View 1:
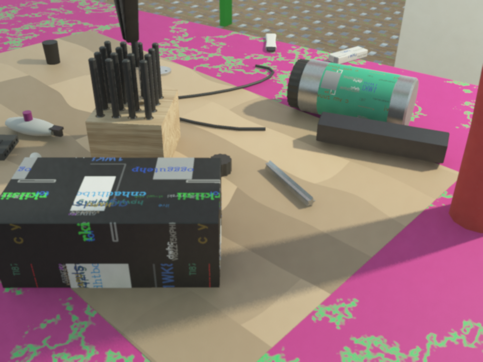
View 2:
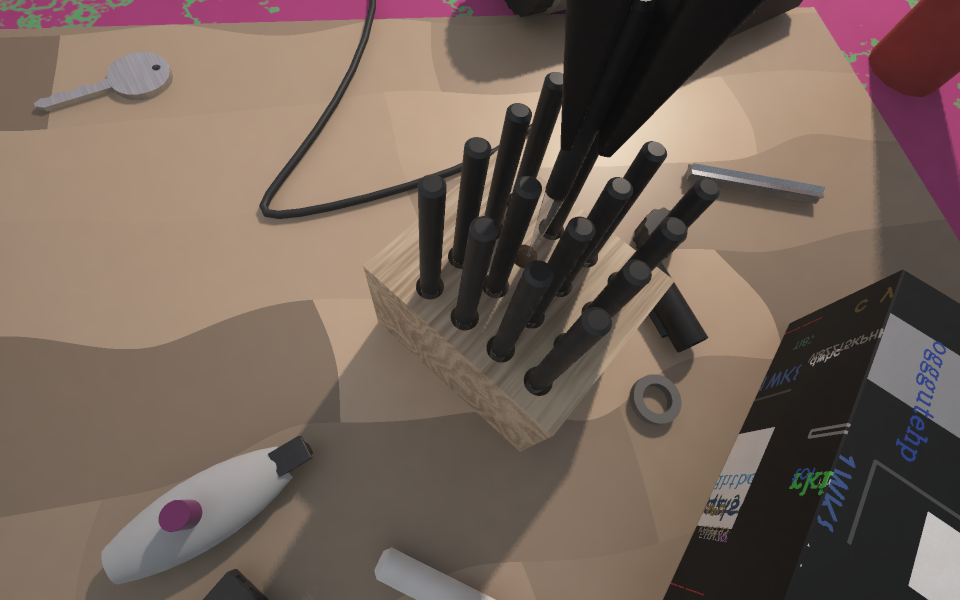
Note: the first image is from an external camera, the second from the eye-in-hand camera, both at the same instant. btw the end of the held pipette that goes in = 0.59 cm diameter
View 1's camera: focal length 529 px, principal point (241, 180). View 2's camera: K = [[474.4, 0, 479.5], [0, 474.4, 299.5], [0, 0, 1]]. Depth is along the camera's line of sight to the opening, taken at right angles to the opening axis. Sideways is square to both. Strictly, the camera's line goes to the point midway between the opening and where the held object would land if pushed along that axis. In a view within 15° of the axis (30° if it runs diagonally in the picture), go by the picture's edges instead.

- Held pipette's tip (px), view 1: (140, 102)
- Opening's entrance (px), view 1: (140, 103)
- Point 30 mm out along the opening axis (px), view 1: (137, 73)
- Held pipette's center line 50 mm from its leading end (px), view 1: (135, 51)
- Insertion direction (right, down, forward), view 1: [-0.01, 0.84, 0.55]
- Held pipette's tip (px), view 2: (529, 255)
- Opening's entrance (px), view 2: (524, 256)
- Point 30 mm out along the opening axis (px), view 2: (545, 206)
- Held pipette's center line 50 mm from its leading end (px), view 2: (571, 156)
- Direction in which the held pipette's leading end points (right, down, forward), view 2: [-0.11, 0.38, 0.92]
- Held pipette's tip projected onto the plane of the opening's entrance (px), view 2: (528, 257)
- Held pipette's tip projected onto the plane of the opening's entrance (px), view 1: (140, 103)
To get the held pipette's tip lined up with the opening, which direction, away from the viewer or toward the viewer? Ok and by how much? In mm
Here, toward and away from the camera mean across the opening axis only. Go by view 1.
Away, 1.3 mm
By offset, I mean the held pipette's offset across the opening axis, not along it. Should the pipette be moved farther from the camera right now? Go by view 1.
Yes
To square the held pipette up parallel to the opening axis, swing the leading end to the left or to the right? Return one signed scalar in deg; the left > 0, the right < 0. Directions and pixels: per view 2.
0
